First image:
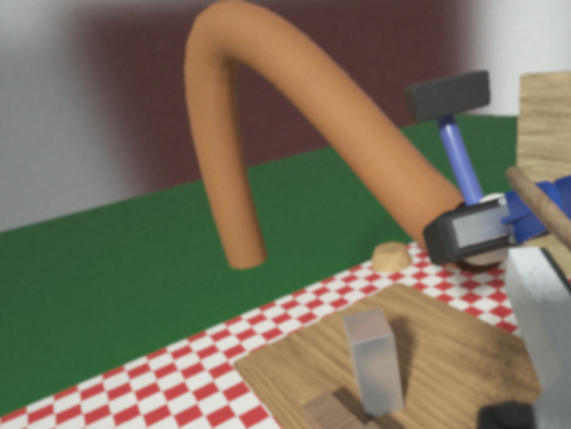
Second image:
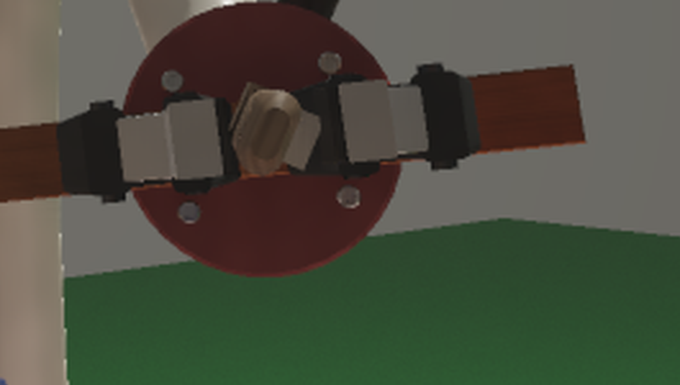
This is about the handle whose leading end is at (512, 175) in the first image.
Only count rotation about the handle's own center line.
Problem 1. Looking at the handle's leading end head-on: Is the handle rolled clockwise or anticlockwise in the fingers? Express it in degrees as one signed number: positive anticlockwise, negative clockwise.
-29.8
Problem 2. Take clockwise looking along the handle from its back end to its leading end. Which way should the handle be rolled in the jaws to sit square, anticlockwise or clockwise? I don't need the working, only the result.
Clockwise
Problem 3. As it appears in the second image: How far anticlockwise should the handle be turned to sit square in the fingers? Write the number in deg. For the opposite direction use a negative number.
29.8
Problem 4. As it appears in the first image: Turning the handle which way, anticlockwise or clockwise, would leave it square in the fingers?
Clockwise
